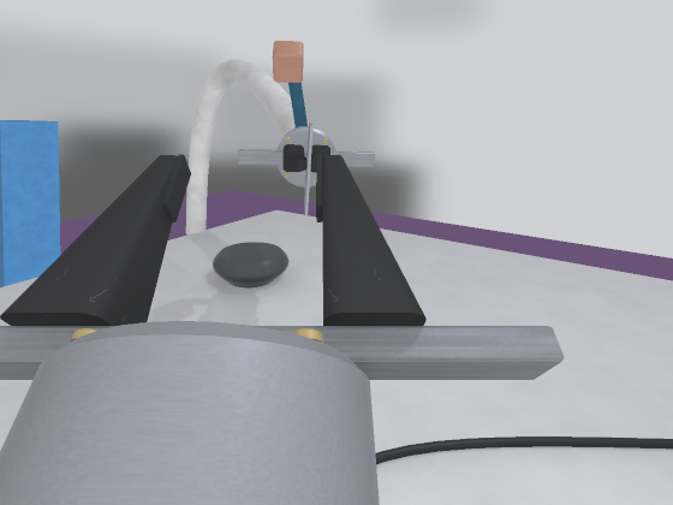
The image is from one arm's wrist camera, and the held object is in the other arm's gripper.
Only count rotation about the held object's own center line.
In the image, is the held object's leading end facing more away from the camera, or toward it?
toward
